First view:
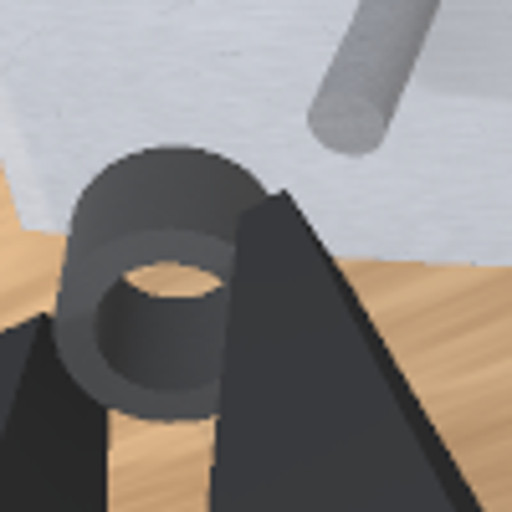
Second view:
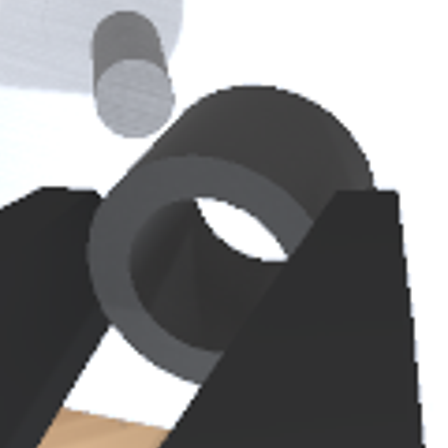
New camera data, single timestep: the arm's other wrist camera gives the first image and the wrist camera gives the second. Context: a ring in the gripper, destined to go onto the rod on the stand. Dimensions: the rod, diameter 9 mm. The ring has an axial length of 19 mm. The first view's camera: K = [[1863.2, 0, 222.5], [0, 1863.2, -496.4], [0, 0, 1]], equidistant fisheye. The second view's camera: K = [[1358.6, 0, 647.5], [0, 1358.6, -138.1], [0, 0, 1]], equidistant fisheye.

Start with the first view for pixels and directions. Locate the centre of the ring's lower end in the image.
[175, 238]
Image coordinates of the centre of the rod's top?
[346, 124]
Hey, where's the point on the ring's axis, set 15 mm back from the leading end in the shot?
[171, 309]
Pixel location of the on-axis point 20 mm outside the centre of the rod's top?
[293, 239]
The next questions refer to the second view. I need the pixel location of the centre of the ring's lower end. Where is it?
[266, 192]
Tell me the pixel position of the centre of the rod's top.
[134, 99]
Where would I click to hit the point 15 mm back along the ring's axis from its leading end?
[222, 258]
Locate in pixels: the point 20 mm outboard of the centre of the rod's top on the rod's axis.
[143, 151]
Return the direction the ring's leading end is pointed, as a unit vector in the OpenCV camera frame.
[-0.01, -0.16, 0.99]
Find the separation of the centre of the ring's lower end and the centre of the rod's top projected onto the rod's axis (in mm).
21.9 mm
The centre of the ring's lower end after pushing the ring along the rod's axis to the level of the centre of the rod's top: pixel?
[239, 130]
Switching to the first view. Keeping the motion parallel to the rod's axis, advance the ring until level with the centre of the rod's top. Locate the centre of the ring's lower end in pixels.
[242, 116]
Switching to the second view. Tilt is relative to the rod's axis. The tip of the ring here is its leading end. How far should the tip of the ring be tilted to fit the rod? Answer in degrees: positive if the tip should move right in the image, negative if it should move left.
-24°
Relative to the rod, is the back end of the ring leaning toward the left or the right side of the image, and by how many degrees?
Toward the left side, 24 degrees
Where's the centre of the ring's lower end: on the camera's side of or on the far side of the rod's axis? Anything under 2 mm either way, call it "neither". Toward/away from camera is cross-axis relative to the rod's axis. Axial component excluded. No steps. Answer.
far side
